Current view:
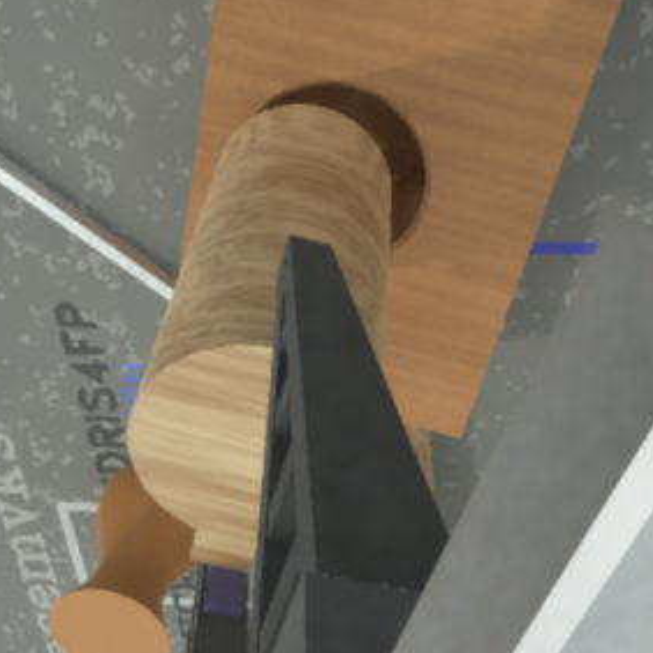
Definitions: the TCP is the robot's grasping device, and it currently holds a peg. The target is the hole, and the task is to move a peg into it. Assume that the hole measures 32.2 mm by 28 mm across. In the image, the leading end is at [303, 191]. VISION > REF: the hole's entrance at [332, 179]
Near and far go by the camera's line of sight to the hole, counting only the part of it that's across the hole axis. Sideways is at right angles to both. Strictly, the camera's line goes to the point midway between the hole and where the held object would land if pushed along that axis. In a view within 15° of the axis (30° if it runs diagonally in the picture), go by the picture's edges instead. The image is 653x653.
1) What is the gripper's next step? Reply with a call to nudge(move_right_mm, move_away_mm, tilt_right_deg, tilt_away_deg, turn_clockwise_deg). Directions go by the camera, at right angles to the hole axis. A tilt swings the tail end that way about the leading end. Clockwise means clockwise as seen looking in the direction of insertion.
nudge(3.4, -1.8, -6, 1, -4)
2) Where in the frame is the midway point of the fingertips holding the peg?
[262, 393]
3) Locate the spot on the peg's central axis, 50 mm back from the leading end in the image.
[266, 384]
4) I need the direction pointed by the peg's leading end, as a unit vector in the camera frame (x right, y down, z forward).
[0.05, -0.63, 0.77]
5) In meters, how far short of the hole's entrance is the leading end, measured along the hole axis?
0.0042 m
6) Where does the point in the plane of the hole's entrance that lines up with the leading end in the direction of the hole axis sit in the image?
[308, 180]
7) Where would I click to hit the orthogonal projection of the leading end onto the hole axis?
[328, 190]
